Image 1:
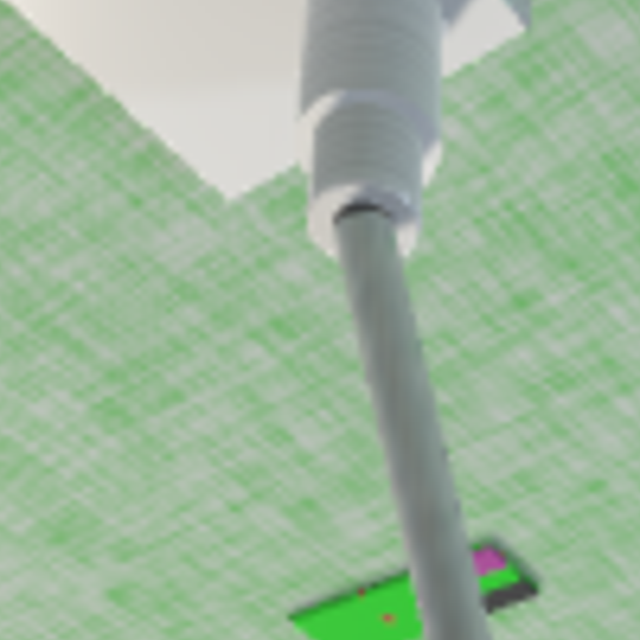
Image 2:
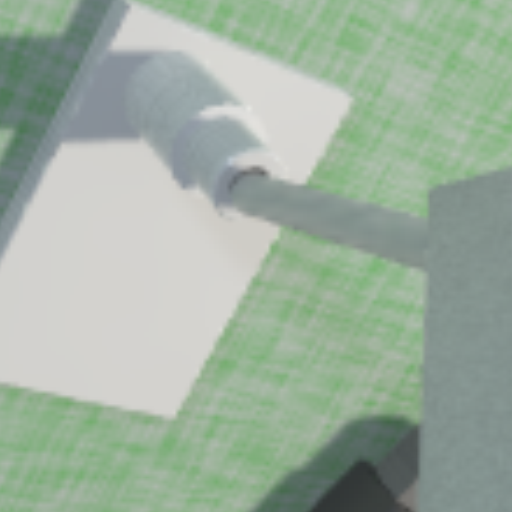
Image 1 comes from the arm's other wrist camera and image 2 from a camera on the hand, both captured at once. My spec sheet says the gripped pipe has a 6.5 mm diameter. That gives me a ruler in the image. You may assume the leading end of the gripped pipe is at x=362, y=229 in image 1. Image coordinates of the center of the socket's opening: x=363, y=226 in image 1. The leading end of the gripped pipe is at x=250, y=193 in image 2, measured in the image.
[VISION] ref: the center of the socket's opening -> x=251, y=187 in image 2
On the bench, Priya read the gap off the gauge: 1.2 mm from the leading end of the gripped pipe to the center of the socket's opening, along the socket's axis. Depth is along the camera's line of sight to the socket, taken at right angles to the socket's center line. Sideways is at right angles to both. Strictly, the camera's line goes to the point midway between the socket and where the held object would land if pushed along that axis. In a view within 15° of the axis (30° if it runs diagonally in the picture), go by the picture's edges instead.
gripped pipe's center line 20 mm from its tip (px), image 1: x=400, y=392
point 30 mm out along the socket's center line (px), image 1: x=353, y=439
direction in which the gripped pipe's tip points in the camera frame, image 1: [-0.23, -0.91, 0.33]
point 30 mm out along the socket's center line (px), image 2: x=338, y=286
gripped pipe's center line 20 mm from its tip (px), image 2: x=321, y=214
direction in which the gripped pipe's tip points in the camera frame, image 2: [-0.58, -0.17, 0.80]
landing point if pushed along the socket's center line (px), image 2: x=247, y=189
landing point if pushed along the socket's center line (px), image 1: x=363, y=221
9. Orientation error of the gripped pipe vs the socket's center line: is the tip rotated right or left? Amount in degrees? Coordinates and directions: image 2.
16° left
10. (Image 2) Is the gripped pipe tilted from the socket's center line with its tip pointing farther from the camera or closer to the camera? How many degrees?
10° farther
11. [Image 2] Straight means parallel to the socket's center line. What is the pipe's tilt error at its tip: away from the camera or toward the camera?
The tip is off by 10° away from the camera.
